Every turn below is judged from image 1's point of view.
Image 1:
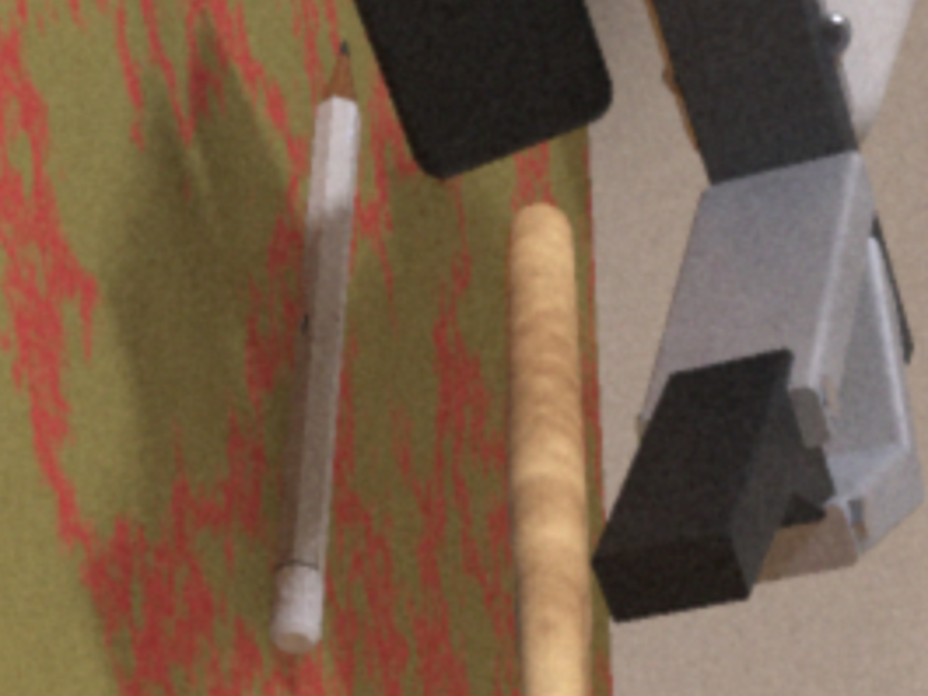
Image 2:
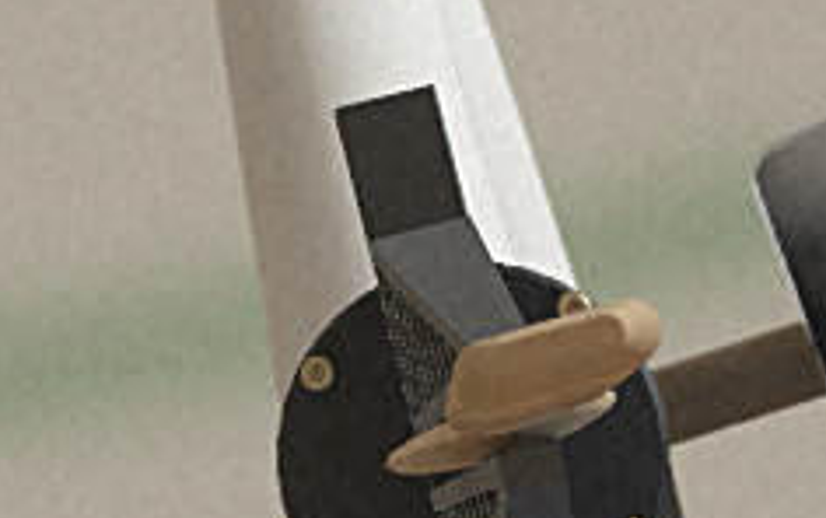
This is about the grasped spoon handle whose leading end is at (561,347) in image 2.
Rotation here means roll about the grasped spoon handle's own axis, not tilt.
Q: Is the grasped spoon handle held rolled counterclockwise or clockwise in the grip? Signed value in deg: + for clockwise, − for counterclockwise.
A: +2.4
